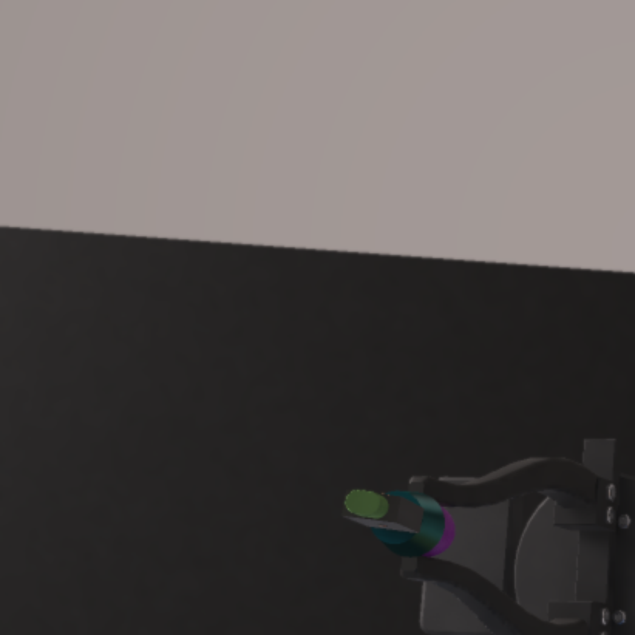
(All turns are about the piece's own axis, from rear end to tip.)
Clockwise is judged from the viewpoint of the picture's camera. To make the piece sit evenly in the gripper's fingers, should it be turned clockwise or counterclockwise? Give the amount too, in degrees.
counterclockwise, 6 deg
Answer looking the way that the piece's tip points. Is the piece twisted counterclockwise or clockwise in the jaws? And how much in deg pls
counterclockwise, 6 deg
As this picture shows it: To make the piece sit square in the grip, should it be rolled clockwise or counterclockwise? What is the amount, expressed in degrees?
counterclockwise, 6 deg
